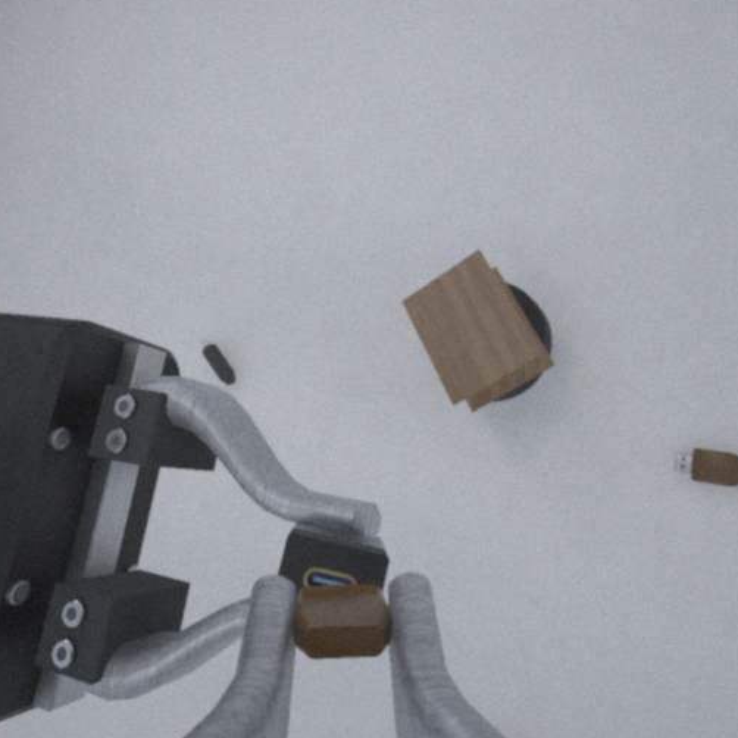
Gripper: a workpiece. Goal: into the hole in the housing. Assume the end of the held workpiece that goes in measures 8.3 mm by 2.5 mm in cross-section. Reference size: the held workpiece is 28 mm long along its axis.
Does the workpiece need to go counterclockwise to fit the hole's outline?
No

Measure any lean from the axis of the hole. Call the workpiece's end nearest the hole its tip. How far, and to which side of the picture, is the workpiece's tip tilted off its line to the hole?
2° to the left

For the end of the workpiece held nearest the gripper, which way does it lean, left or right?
right

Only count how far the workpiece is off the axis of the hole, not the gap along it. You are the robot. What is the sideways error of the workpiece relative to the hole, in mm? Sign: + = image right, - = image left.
+1.8 mm

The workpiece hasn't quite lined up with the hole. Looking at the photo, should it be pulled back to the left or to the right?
It should be pulled back to the left.
